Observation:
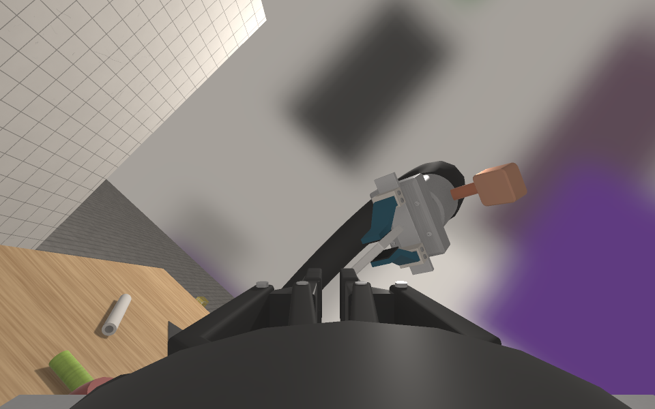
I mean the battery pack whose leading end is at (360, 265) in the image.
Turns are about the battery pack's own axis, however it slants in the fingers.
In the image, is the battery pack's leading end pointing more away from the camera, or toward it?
toward
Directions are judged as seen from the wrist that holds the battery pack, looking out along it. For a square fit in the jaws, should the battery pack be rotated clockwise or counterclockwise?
counterclockwise
